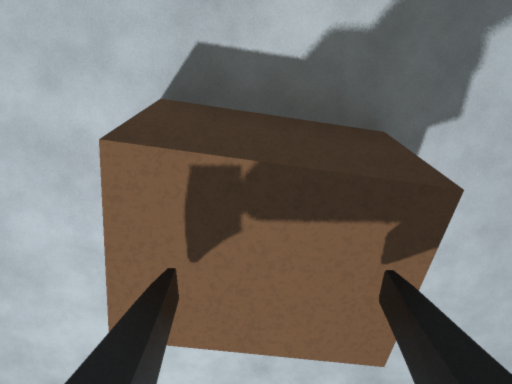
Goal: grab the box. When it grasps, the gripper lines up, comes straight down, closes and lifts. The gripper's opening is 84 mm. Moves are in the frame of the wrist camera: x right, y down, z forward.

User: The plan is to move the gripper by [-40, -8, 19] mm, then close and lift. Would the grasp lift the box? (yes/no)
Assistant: no
